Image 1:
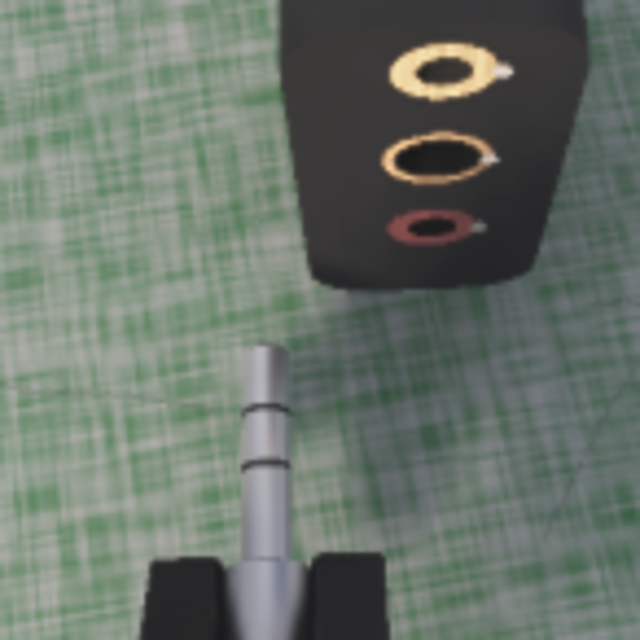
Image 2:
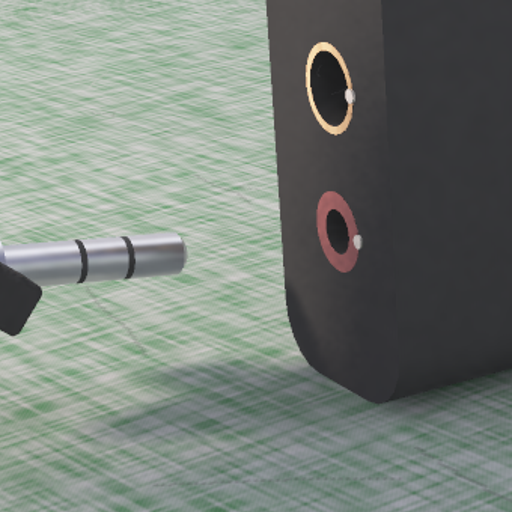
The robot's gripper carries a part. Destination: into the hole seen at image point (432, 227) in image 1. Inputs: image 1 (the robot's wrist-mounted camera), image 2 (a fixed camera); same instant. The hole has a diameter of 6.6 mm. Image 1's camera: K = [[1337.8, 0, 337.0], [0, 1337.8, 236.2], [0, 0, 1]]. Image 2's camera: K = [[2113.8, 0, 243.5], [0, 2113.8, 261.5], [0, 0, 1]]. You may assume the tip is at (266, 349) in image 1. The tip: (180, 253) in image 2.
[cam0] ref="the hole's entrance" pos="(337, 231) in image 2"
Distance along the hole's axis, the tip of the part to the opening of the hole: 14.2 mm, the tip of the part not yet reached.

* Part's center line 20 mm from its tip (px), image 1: (266, 493)
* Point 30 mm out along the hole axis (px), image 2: (147, 274)
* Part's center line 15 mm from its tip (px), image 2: (88, 260)
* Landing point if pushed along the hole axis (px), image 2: (264, 234)
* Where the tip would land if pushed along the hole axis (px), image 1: (265, 250)
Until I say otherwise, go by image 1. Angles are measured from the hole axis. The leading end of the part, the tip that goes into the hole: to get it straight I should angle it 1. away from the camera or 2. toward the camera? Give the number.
2
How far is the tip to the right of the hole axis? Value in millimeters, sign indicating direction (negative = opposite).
-22.7
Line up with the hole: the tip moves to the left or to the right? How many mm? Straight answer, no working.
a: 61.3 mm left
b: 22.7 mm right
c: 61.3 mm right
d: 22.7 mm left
b
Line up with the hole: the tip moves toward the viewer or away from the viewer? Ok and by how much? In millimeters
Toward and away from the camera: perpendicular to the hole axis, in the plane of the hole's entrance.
Toward, 6.2 mm
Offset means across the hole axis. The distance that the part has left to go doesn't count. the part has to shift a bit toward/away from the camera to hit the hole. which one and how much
toward, 6.2 mm
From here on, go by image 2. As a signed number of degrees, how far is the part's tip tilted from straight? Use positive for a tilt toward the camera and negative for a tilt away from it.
-2.8°
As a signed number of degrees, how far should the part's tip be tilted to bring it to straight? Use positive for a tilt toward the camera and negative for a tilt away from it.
+2.8°
